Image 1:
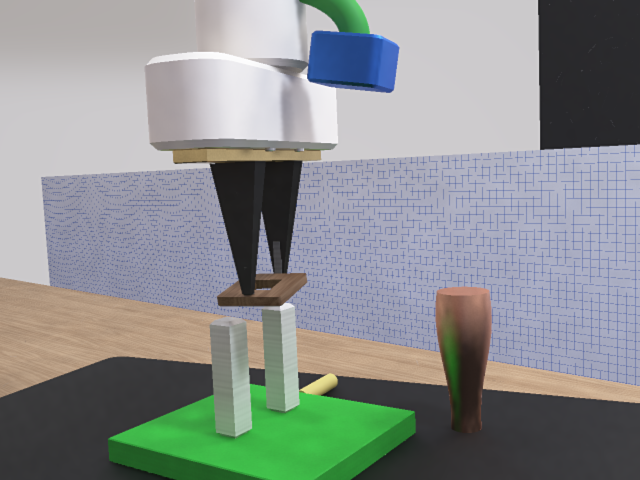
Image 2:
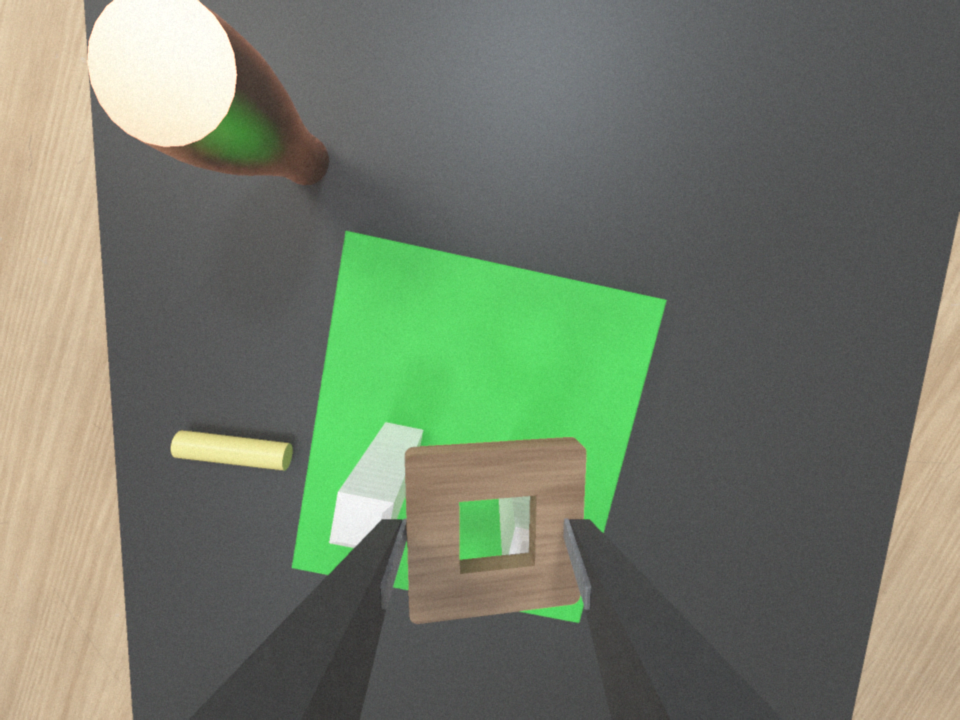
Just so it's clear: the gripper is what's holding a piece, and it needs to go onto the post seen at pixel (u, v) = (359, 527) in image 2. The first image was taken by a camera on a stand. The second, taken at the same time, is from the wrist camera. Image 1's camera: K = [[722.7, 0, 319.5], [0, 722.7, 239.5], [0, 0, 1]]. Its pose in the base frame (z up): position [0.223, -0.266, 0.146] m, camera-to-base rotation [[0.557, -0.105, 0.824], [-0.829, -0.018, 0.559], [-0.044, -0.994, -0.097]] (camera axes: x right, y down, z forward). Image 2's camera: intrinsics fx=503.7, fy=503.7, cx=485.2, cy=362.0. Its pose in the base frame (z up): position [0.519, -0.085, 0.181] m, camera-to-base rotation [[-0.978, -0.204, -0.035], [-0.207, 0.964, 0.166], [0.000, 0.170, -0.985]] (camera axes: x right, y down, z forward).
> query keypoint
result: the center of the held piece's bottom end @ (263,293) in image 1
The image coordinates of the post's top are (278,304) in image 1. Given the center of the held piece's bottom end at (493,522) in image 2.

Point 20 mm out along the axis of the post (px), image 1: (276,268)
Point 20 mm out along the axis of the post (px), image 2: (333,578)
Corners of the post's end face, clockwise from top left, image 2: (342,505), (382,513), (375,548), (336,541)
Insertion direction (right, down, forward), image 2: [0.00, -0.17, 0.99]
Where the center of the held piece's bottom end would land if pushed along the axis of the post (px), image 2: (492,498)
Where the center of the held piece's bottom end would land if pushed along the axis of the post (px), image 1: (265,315)
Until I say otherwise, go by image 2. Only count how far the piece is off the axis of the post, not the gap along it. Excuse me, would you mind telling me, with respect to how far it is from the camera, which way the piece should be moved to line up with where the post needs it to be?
Farther from the camera
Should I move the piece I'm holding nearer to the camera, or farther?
I should move it farther.
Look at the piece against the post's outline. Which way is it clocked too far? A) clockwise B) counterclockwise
B
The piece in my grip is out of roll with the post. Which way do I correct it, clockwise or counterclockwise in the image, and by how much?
Clockwise, by 12.0°.
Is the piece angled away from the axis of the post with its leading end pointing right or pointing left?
Left
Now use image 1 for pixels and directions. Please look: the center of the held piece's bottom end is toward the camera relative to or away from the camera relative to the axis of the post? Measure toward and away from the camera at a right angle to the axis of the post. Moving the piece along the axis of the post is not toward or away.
Toward
